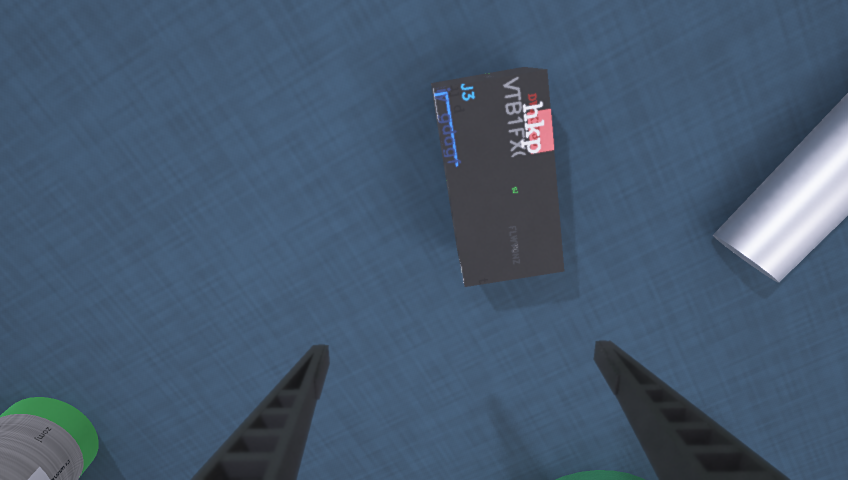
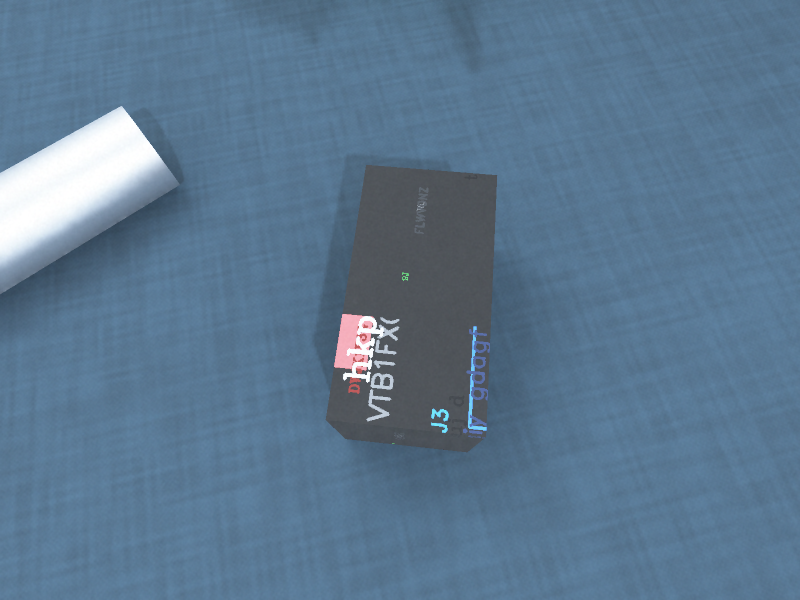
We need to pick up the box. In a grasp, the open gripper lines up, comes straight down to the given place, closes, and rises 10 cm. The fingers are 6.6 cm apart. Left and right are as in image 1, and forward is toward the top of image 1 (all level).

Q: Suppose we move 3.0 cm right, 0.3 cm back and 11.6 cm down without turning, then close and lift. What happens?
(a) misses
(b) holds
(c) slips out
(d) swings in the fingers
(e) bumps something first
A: b

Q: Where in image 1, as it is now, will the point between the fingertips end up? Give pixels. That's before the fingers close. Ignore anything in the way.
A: (505, 221)
